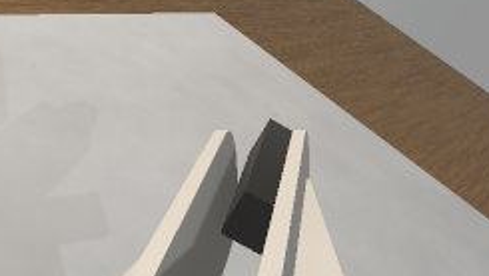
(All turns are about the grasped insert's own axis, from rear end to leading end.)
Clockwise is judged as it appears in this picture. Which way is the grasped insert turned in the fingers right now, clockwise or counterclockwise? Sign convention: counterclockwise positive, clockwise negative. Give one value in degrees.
-31.3

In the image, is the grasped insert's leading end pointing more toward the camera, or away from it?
away
